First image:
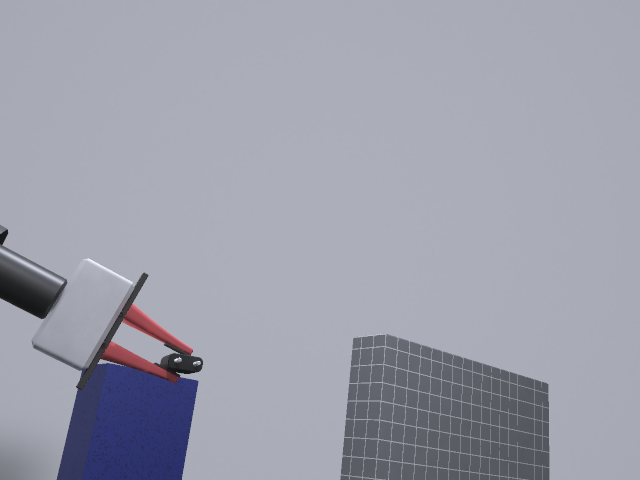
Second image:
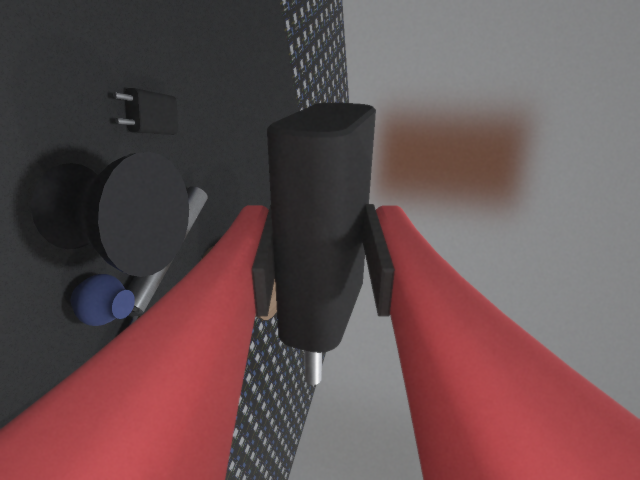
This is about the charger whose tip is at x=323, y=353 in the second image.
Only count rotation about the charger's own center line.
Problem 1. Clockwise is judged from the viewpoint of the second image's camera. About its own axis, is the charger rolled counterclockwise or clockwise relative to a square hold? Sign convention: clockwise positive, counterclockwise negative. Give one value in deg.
17
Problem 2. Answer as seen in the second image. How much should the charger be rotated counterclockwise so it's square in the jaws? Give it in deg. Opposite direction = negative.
17
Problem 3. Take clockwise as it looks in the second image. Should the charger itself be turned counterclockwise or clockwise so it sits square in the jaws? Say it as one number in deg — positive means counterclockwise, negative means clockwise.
17
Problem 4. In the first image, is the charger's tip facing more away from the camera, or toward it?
Toward
